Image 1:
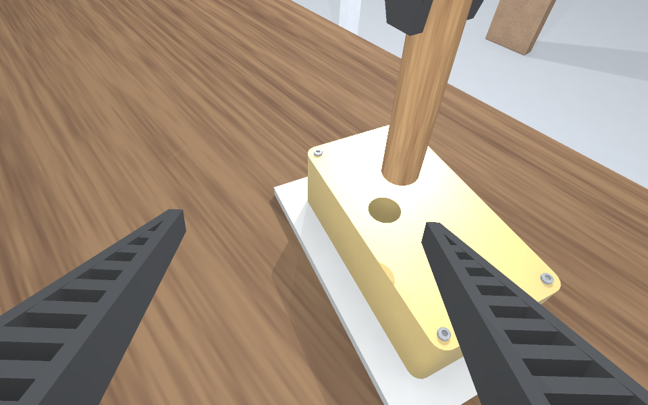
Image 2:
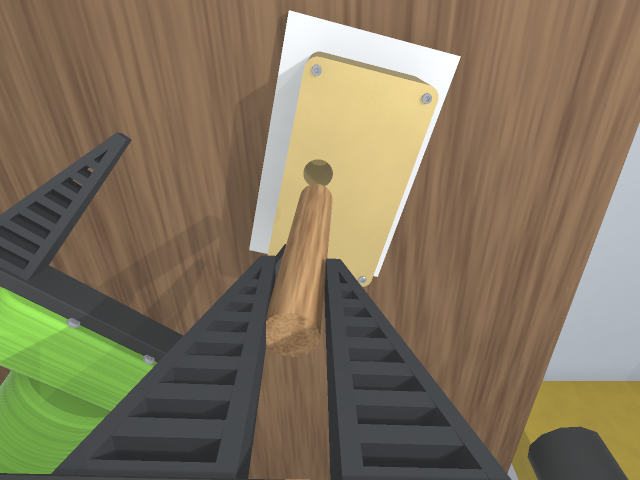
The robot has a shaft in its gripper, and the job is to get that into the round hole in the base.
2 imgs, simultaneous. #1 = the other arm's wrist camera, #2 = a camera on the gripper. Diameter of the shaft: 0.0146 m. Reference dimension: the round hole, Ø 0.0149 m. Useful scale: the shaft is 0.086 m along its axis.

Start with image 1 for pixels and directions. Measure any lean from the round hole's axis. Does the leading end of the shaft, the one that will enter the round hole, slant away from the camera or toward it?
away
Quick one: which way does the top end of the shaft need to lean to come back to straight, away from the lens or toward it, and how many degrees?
Away from the lens, 2°
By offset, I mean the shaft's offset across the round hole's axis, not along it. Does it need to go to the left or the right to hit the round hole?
left
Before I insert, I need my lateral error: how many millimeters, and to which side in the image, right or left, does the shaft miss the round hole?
2.0 mm, right
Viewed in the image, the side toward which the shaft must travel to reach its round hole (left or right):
Left
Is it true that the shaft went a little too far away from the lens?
No
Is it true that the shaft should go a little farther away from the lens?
Yes
